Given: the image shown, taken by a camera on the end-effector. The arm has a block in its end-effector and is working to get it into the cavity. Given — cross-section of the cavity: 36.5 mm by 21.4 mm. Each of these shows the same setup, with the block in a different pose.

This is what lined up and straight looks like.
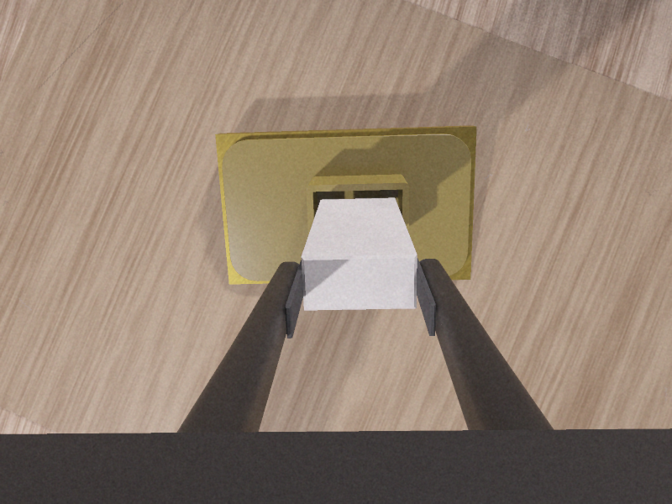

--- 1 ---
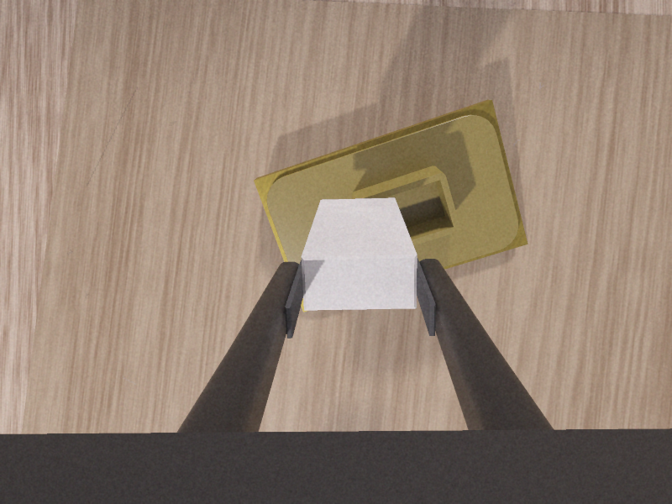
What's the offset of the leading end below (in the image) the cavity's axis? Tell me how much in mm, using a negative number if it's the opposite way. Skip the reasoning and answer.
-2.3
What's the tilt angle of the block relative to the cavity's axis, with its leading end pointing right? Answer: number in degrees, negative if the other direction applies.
0
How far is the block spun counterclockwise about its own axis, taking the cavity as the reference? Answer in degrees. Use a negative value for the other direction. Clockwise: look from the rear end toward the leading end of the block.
-17
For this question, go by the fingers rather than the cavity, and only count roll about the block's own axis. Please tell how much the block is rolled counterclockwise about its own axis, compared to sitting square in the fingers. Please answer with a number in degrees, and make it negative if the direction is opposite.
0
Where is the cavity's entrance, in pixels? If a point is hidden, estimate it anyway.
(405,216)
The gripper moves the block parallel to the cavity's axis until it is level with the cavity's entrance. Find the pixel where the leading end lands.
(357,211)

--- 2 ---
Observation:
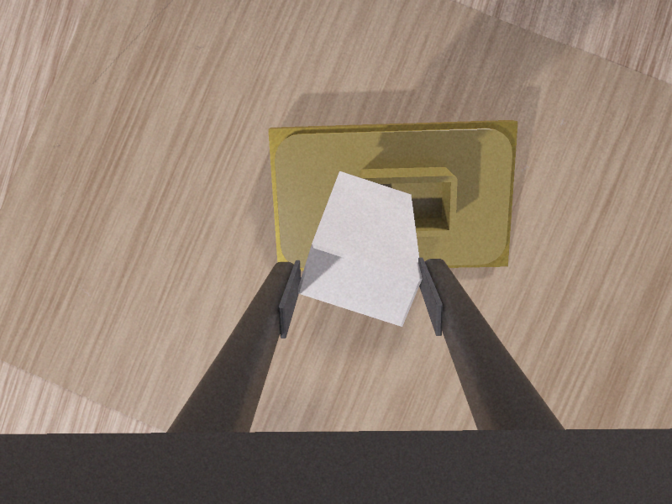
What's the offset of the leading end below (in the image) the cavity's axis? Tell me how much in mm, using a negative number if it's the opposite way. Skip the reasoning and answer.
-6.7
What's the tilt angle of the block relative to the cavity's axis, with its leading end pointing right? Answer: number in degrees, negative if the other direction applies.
3
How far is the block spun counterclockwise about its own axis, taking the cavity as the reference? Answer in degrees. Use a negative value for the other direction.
-19
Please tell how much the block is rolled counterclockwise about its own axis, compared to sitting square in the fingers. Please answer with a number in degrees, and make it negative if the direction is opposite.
-19
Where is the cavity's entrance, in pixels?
(408,207)
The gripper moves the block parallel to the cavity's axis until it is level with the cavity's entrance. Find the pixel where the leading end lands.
(368,192)

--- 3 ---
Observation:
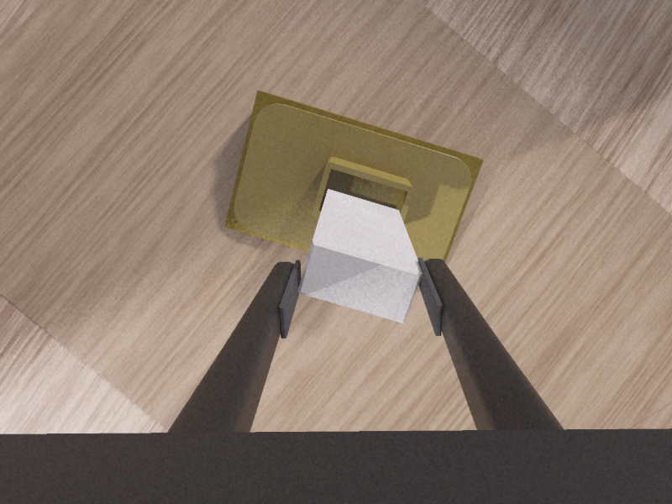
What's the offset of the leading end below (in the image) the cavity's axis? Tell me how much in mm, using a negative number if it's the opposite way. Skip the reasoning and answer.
0.7
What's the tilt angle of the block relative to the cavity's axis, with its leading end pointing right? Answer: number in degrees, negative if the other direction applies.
0
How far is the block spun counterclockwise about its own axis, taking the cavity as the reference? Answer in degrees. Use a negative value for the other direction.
0
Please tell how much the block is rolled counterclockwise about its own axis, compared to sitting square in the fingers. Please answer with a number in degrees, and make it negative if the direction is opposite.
-18
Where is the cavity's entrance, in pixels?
(362,202)
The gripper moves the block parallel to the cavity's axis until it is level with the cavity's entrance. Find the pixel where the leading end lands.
(357,204)

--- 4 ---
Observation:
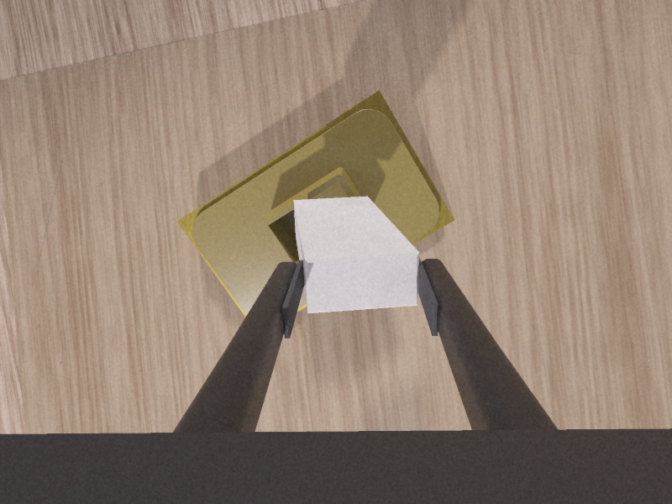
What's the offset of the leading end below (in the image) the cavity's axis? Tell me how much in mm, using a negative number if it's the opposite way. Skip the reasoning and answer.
-6.5
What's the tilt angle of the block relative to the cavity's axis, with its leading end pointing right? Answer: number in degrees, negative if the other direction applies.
-8
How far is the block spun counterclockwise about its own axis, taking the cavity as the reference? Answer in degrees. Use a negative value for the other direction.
-30
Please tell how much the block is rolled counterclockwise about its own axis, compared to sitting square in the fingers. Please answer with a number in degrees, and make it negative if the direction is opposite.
0
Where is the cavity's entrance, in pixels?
(316,224)
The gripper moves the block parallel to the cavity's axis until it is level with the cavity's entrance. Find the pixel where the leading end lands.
(332,209)

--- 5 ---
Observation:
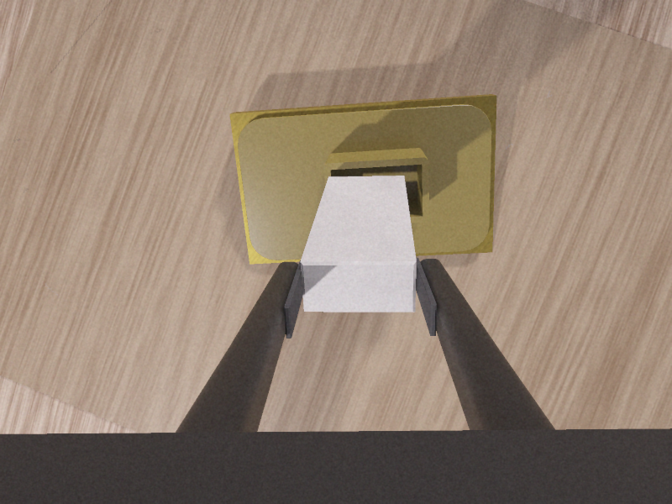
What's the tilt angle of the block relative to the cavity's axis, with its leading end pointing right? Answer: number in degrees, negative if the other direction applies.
1
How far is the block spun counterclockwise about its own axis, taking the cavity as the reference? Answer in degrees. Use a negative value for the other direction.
-2
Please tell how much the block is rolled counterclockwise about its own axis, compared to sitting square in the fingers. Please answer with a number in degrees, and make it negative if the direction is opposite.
0
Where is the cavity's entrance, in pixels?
(377,193)
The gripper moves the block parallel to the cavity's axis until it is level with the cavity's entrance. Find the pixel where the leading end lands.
(366,193)

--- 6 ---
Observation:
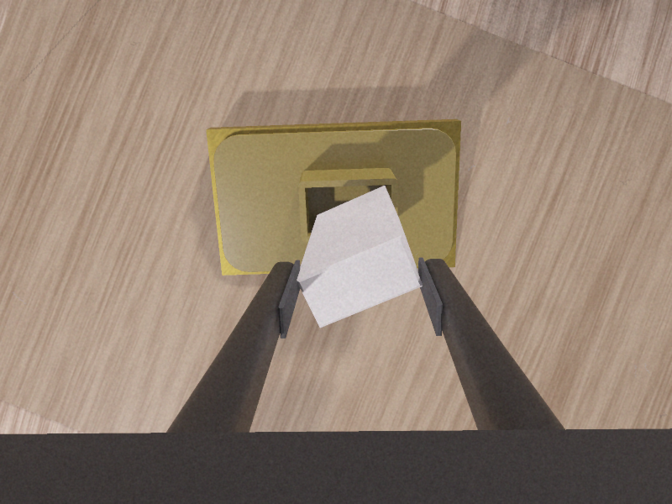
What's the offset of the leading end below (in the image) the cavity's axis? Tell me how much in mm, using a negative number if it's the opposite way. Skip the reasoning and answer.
0.1
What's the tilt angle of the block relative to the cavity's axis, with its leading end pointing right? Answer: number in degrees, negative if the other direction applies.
3
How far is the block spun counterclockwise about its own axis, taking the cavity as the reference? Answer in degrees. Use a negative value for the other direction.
23
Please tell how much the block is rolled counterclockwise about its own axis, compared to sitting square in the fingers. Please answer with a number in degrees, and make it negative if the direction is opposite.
23
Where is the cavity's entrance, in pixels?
(348,210)
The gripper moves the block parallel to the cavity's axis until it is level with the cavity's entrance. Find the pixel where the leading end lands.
(357,211)

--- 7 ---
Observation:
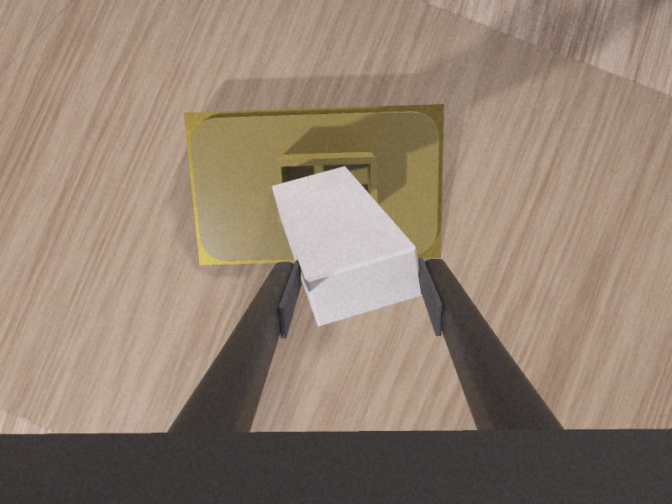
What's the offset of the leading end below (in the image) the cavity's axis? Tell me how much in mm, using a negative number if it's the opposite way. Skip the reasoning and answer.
-0.2
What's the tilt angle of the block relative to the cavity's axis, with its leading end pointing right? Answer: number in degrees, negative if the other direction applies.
-12
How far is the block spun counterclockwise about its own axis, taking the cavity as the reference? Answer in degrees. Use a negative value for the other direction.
11
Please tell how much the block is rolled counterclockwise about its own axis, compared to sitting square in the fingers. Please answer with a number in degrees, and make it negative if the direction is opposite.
10
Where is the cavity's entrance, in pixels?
(326,191)
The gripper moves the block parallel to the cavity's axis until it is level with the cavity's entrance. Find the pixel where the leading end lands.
(313,190)
